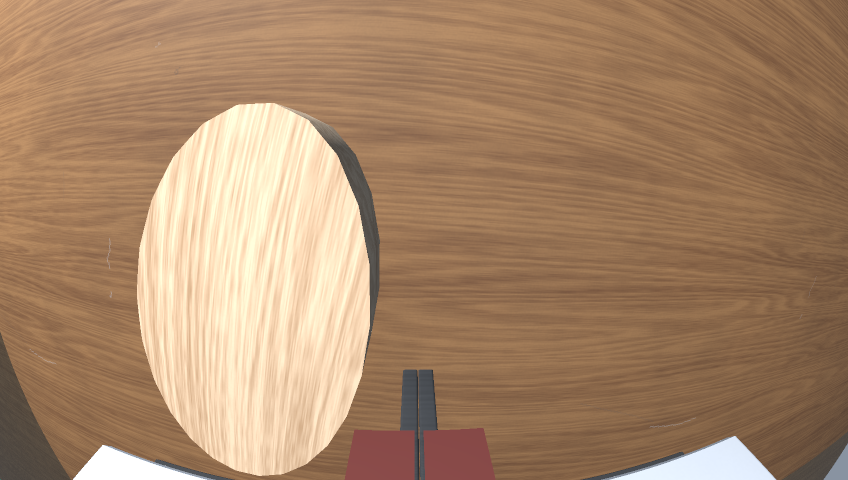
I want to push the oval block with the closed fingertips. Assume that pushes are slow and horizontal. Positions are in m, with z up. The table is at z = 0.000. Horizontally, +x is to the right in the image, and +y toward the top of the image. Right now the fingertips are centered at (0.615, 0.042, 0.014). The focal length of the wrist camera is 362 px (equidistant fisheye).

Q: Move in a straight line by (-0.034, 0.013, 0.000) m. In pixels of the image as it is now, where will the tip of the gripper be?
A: (310, 344)

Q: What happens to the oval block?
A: It slides along with almost no turn.

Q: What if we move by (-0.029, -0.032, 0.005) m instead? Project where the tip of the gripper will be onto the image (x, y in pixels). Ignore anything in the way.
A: (339, 456)

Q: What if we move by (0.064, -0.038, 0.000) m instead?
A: (579, 444)

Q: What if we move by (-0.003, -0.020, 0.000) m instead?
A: (408, 424)

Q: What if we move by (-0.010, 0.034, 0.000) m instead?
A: (382, 281)
